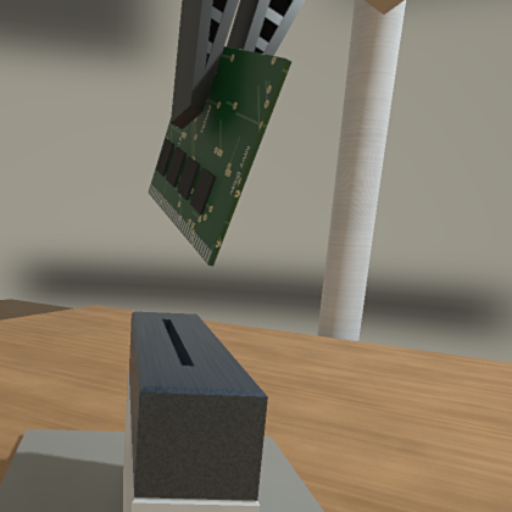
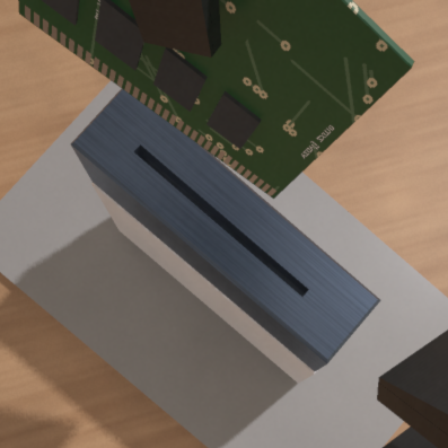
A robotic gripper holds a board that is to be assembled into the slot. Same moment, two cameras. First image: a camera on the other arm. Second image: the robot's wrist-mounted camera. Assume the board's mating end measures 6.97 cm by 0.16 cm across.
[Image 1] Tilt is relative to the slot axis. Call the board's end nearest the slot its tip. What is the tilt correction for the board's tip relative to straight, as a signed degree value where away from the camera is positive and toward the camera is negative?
-15.2°
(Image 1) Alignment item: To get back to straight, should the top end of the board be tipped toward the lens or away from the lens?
The top end should be tipped 15.2° away from the lens.
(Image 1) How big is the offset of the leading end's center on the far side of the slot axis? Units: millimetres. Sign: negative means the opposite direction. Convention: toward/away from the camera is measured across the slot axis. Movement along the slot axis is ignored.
18.6
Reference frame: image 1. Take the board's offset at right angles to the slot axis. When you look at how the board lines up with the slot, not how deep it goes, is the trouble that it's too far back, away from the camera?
Yes
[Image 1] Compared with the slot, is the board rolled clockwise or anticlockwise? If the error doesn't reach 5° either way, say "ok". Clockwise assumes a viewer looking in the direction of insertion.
Anticlockwise
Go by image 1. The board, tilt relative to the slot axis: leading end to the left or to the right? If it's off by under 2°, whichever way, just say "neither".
Left
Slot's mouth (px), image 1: (174, 337)
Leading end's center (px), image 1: (175, 224)
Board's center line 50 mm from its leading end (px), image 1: (229, 64)
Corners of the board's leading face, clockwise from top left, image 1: (148, 194), (152, 195), (211, 264), (206, 263)
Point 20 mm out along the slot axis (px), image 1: (178, 274)
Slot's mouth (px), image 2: (221, 221)
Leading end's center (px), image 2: (160, 114)
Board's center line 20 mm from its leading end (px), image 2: (182, 59)
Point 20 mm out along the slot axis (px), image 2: (220, 191)
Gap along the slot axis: 35.2 mm
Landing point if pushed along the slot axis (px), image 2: (177, 183)
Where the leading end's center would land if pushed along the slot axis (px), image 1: (169, 327)
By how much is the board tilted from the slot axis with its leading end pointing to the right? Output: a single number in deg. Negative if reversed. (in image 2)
-21.1
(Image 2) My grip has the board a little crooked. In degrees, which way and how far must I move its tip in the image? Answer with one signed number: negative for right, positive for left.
-21.1°
